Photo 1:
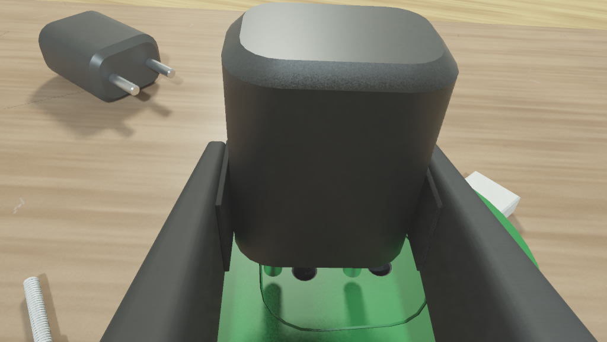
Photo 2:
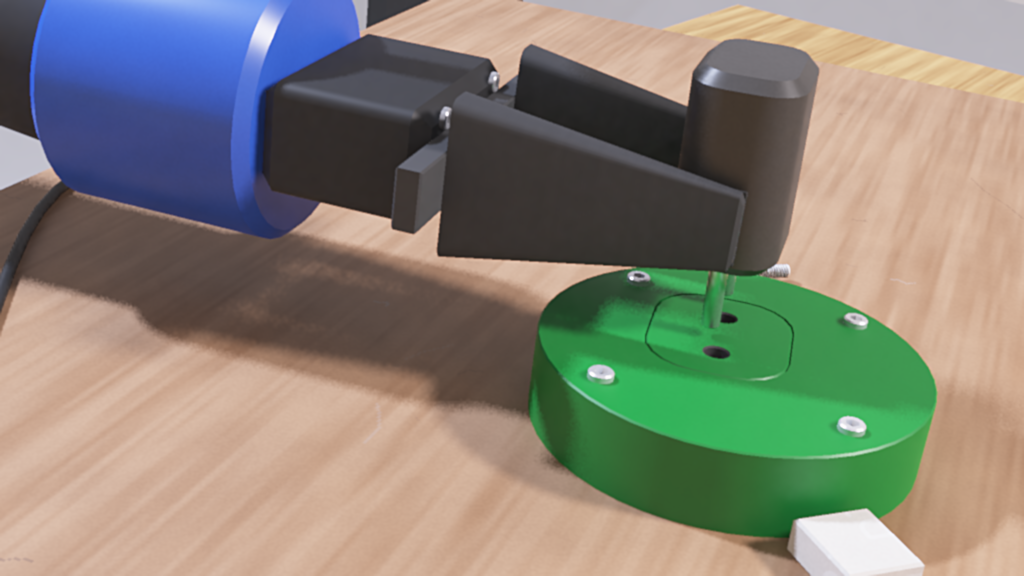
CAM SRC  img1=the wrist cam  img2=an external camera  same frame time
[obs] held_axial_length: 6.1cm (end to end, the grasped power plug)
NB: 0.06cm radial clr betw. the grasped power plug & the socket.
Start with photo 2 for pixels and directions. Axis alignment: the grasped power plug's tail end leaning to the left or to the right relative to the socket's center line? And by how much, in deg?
1 deg left
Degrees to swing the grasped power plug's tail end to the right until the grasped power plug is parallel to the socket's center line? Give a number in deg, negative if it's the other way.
1
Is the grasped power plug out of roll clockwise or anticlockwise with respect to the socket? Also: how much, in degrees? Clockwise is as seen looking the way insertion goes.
4 deg clockwise
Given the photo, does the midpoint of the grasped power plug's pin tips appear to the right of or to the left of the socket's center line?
left
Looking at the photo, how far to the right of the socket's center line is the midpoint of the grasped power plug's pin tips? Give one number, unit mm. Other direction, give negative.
-2
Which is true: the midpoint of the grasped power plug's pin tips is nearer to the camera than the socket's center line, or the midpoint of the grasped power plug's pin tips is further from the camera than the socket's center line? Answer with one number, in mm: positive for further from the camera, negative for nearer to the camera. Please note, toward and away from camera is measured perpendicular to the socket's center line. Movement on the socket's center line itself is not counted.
8
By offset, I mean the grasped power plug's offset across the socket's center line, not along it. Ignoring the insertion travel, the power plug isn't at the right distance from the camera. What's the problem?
It's too far from the camera.
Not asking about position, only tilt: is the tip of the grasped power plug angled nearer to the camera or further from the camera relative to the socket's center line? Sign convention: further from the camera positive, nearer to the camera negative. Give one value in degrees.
1
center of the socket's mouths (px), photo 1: [342, 268]
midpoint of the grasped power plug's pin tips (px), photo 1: [312, 270]
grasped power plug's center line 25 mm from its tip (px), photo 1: [320, 197]
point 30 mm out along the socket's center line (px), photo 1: [356, 178]
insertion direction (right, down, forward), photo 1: [-0.04, 0.76, 0.65]
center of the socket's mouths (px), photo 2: [720, 334]
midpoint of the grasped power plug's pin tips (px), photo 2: [716, 309]
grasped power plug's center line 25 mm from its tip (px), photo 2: [733, 211]
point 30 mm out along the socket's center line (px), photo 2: [743, 214]
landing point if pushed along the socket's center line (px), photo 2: [715, 318]
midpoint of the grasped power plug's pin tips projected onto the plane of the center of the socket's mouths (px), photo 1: [311, 277]
